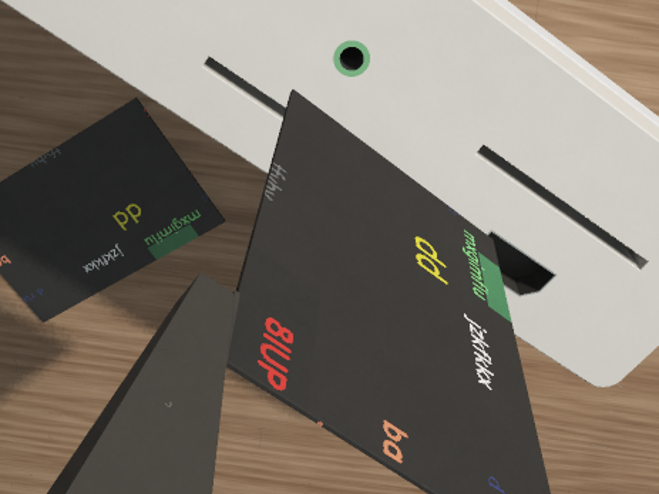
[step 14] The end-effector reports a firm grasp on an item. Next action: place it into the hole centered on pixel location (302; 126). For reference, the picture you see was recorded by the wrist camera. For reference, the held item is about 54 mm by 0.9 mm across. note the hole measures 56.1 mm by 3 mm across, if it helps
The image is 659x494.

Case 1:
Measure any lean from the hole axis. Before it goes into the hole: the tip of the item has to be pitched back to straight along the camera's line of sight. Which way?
Away from the lens

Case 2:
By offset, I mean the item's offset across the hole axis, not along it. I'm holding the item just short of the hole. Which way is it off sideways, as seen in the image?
Right.

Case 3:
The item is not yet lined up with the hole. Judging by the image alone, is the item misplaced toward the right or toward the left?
Toward the right

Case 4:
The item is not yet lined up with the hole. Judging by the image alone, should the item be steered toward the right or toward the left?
Toward the left

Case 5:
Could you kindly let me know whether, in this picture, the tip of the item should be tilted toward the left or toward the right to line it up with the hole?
The tip should be tilted toward the left.

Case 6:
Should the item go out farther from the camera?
Yes

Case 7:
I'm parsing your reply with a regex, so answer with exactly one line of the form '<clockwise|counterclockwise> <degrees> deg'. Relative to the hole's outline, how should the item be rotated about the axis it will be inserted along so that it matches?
counterclockwise 3 deg
